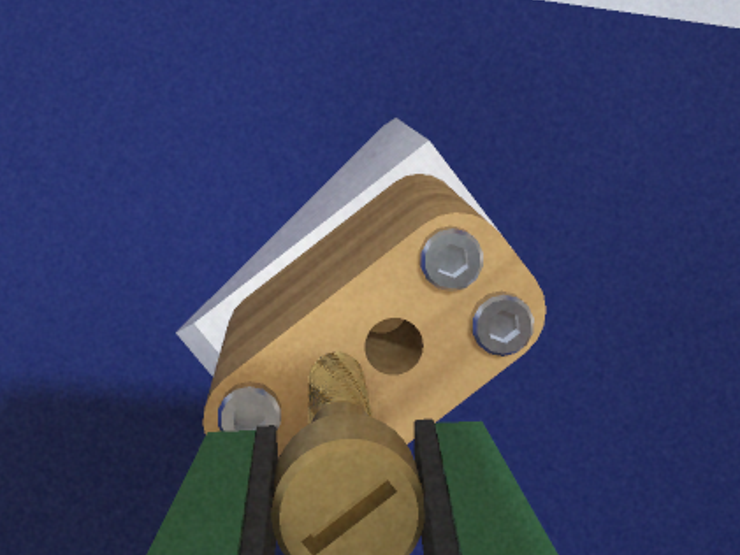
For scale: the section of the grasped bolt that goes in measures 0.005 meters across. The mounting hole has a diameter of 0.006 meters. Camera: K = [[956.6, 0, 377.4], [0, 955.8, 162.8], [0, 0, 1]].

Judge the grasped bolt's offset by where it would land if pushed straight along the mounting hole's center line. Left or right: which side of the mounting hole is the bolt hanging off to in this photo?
left

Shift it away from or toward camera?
Away

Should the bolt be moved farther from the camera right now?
Yes
